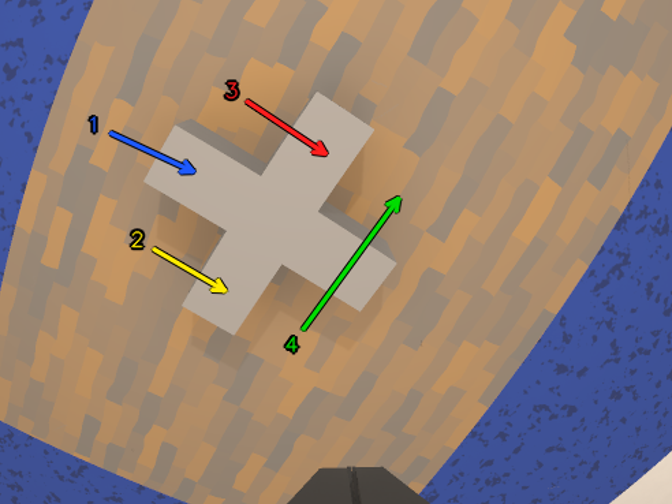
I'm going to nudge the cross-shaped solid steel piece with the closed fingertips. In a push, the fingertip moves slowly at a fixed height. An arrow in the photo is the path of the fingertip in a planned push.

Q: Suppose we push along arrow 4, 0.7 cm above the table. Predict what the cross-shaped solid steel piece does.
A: It slides, and turns counterclockwise by about 45° (seen from above).
